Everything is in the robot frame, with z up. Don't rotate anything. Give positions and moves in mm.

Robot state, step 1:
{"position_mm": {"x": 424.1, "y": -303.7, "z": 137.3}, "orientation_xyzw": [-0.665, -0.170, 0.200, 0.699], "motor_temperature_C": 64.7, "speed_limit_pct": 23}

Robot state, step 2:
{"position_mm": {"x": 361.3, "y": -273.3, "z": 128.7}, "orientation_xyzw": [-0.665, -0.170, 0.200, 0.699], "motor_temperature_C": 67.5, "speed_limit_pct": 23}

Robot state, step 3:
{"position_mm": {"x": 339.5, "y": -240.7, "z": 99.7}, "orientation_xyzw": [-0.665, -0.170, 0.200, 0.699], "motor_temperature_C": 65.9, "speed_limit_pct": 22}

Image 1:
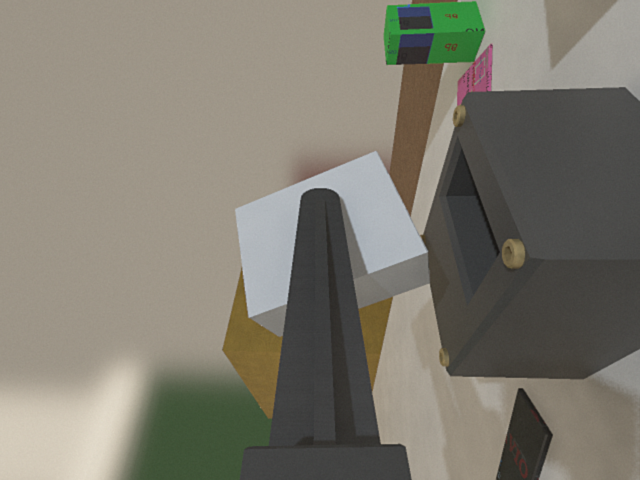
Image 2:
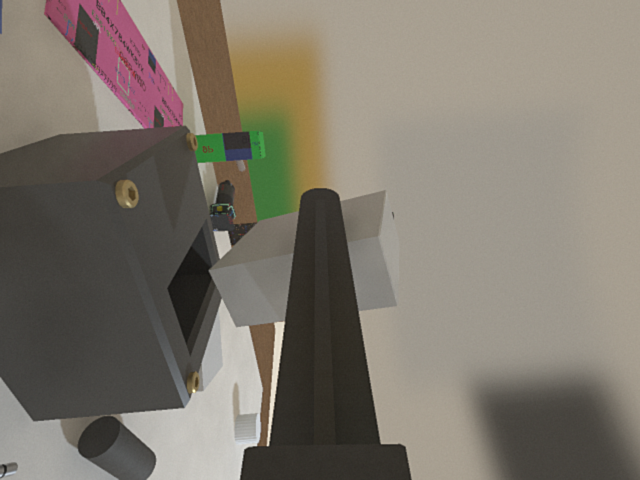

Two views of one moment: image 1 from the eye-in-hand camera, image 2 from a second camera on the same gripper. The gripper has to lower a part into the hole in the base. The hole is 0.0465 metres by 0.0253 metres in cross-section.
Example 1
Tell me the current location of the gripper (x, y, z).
{"x": 339.5, "y": -240.7, "z": 99.7}
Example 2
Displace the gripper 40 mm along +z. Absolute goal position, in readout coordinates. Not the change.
{"x": 339.5, "y": -240.7, "z": 139.7}
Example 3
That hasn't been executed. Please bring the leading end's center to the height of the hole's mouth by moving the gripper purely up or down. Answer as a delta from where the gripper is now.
{"x": 0.0, "y": 0.0, "z": -19.0}
